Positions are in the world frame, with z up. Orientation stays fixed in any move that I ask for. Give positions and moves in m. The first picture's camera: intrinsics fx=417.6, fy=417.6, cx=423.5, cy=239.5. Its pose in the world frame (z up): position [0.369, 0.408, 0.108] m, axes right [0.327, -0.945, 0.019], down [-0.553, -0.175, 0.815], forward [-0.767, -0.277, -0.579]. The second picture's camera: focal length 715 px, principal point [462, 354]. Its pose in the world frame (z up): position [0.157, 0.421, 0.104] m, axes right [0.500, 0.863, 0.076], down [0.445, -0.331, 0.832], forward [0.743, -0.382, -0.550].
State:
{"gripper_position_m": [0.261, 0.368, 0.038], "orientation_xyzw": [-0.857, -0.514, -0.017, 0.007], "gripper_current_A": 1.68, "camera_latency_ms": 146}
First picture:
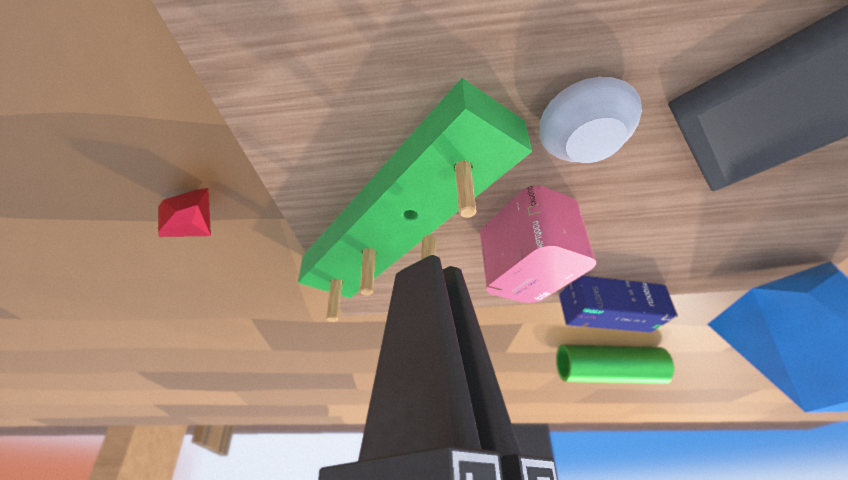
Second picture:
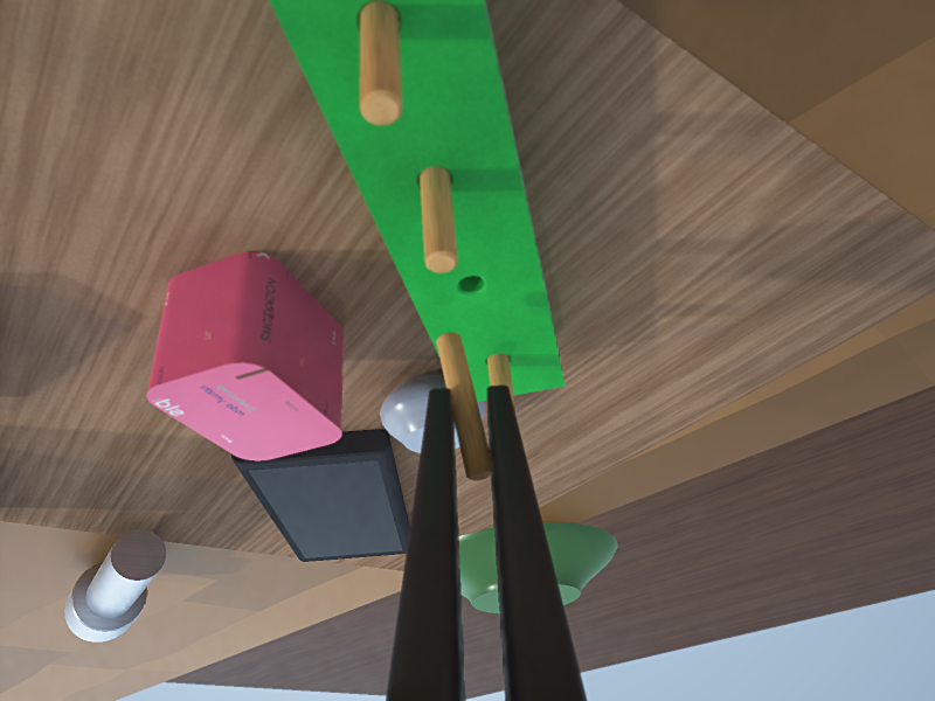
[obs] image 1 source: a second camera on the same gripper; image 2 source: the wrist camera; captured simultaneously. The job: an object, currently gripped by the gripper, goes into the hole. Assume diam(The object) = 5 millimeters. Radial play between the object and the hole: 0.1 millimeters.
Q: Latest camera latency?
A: 146 ms

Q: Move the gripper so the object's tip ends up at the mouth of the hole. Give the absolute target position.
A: [0.260, 0.375, 0.029]

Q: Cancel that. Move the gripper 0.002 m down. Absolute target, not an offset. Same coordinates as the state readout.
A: [0.261, 0.368, 0.036]
